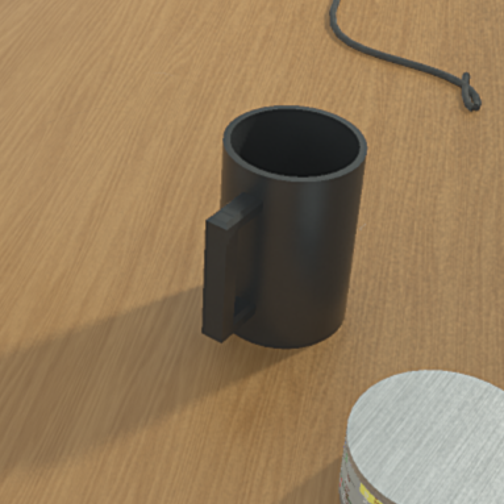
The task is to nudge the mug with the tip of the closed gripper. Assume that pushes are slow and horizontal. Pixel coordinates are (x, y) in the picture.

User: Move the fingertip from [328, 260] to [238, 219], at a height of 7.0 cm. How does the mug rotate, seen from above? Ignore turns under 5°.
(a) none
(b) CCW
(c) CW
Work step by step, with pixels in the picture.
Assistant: In the picture, it goes mostly left.
The center of mass is at [279, 242]. Projected to the push's height, it's at [283, 201].
The push's line passes below the center of mass.
Pushing left, below the center of mass, turns it clockwise.
Answer: c
